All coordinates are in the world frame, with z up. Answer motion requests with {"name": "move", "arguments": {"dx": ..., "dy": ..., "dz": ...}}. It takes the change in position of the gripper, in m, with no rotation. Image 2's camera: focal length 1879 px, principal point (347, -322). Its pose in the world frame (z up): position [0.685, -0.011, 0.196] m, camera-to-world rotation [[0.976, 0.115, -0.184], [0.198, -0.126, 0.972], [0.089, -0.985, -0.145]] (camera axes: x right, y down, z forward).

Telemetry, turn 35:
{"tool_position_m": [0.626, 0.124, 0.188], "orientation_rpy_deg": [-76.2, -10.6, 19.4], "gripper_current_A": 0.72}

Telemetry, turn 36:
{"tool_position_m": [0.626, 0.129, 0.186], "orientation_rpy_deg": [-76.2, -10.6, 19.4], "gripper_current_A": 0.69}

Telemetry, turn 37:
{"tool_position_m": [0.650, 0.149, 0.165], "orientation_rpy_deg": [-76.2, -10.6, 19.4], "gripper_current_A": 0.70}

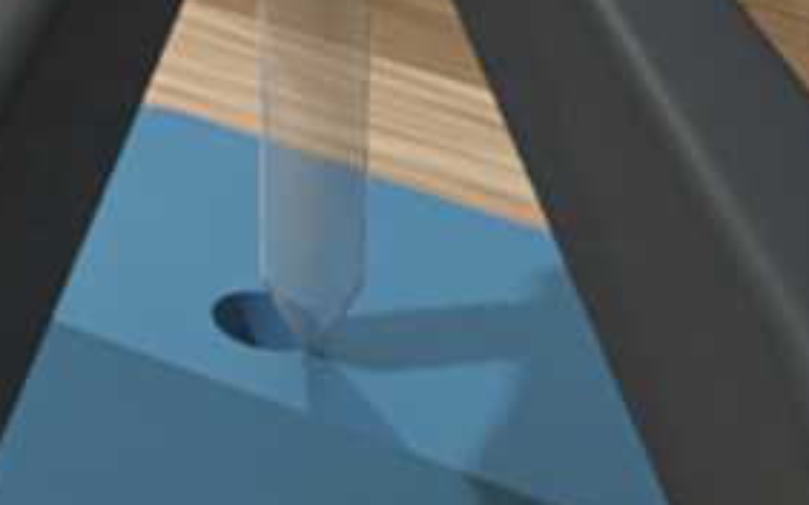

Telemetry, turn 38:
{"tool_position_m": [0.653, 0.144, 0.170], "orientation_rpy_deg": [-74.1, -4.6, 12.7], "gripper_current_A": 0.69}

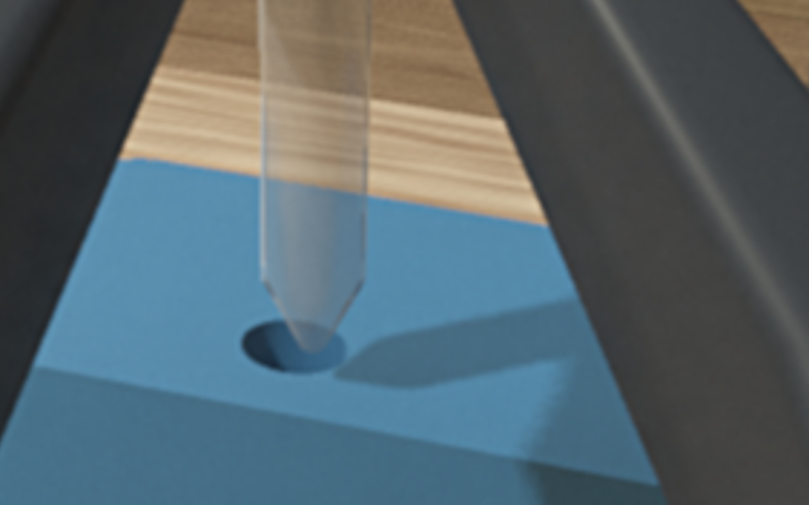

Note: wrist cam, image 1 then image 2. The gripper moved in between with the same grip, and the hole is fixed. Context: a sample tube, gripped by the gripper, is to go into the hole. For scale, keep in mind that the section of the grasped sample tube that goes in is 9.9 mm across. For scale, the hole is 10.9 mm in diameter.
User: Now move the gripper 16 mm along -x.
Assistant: {"name": "move", "arguments": {"dx": -0.016, "dy": 0.000, "dz": 0.000}}
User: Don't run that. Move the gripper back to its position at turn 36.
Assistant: {"name": "move", "arguments": {"dx": -0.027, "dy": -0.015, "dz": 0.016}}
